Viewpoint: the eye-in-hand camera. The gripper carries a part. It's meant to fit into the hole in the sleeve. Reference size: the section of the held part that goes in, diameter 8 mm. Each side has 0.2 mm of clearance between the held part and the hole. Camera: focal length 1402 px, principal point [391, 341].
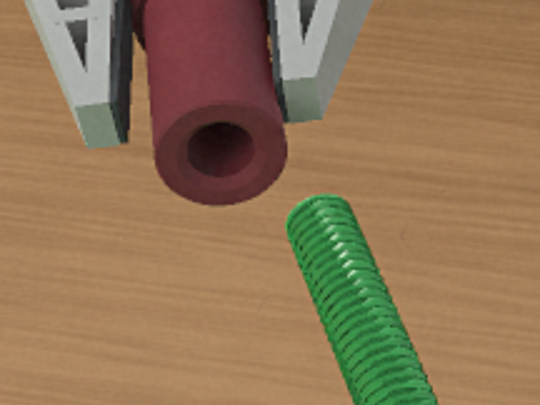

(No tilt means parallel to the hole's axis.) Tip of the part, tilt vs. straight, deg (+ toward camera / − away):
4°
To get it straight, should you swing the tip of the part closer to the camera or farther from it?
farther
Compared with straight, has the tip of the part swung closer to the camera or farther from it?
closer
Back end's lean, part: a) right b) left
a
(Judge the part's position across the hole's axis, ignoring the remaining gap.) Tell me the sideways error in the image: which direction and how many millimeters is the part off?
Right, 10 mm
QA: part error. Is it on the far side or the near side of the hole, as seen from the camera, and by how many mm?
Near side, 5 mm
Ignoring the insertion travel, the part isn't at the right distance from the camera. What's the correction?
Move it farther from the camera.
